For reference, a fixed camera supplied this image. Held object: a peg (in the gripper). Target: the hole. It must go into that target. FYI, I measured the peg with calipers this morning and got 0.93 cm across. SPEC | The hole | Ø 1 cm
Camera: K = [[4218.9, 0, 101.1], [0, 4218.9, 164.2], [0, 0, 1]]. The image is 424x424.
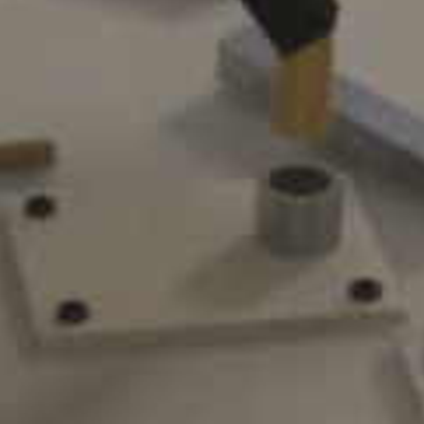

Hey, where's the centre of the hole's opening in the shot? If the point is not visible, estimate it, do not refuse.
(299, 180)

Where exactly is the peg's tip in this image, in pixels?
(301, 124)

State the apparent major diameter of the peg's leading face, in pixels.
59 px

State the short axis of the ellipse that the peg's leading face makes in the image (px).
28 px

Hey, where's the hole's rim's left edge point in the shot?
(268, 179)

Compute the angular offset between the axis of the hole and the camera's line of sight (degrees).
61 degrees

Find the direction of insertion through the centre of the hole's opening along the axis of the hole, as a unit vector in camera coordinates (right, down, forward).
[-0.01, 0.88, 0.48]

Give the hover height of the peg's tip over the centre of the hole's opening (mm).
10.0 mm

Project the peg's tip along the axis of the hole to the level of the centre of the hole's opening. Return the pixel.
(299, 180)

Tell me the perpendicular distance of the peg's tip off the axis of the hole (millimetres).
0.0 mm
